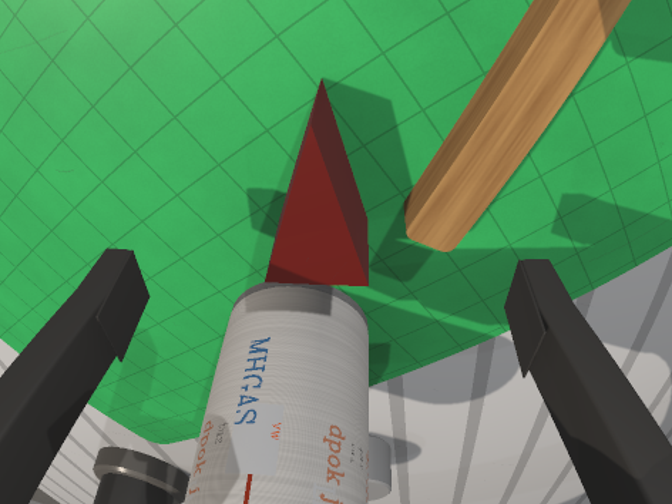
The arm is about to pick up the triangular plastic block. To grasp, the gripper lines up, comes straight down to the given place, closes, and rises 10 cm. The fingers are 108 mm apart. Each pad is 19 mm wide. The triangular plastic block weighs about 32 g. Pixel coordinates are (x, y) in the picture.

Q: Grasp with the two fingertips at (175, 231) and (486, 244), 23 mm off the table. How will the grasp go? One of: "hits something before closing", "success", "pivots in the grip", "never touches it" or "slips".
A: success
